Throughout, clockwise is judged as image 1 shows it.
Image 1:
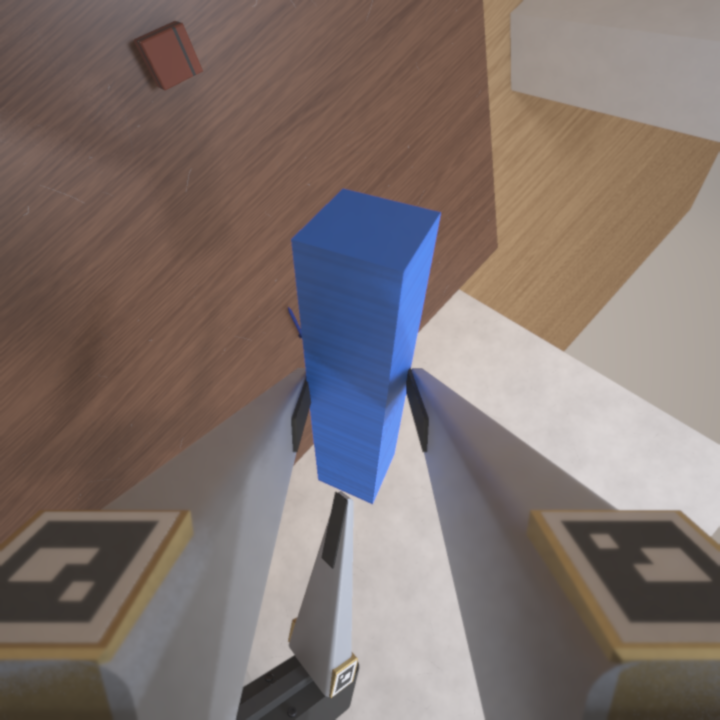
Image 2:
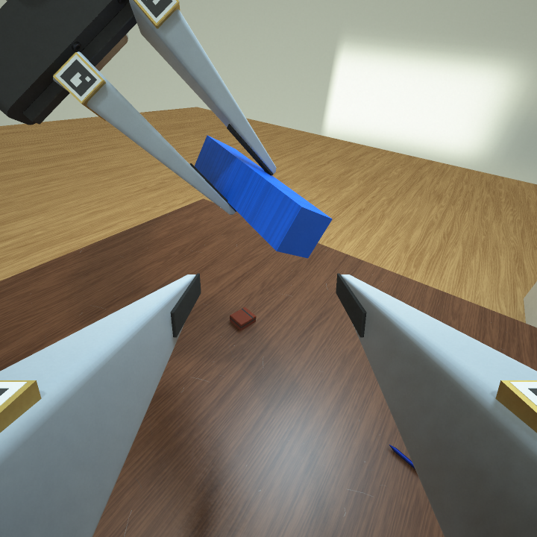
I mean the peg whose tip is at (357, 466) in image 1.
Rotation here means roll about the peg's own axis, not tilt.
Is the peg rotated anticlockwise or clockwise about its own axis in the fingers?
clockwise
